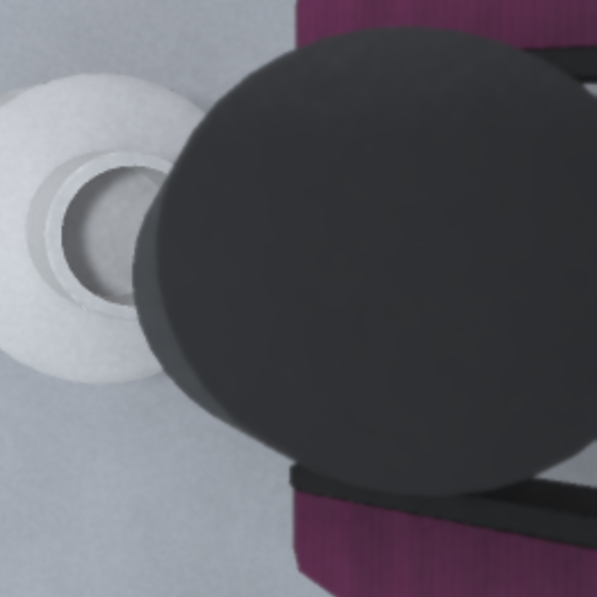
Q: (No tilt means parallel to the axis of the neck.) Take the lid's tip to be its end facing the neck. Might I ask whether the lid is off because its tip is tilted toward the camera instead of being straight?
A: No

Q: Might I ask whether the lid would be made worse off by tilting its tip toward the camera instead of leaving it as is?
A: No

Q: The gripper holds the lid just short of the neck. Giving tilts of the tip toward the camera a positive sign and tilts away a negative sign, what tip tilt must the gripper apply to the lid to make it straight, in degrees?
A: +14.1°

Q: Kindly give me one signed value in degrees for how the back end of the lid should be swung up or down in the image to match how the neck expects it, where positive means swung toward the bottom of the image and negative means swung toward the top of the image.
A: +4.3°

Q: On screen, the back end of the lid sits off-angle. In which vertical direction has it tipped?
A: Up
